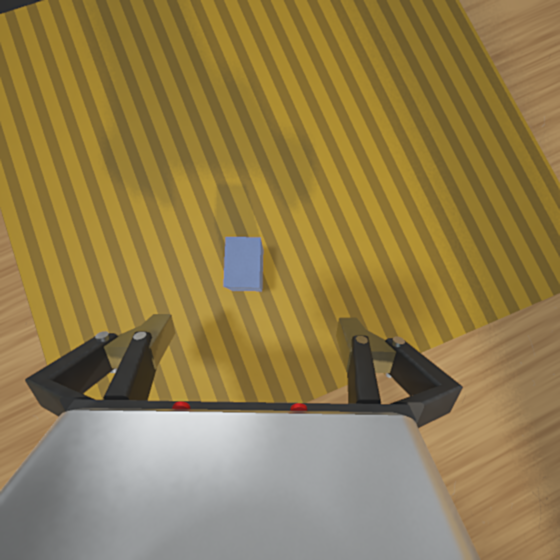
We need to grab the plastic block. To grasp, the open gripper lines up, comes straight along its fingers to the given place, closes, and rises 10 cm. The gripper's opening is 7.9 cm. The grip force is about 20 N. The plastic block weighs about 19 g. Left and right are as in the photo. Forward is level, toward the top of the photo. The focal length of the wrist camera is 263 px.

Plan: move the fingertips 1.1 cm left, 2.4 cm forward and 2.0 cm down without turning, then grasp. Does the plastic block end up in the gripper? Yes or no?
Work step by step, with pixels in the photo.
Open fingertips: [169, 279] and [308, 282]
Their height above the table: 4.0 cm
Way in: clear.
Between the pads: nothing. They close 0.6 cm short of it.
Answer: No
